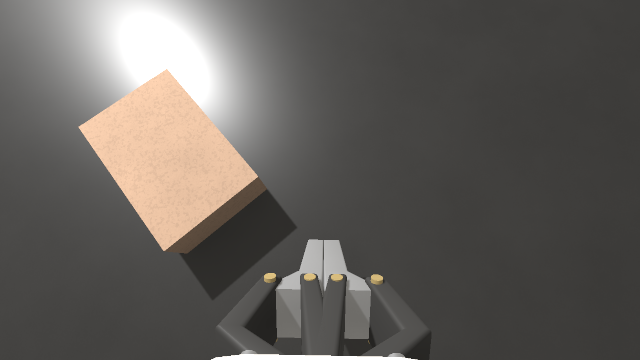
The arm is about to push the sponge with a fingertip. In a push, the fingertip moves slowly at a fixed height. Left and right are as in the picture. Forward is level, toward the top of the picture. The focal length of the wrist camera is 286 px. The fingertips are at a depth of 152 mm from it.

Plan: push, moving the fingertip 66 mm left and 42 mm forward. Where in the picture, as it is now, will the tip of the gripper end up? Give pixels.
(207, 182)

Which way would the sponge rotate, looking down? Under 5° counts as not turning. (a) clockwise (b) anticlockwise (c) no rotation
c
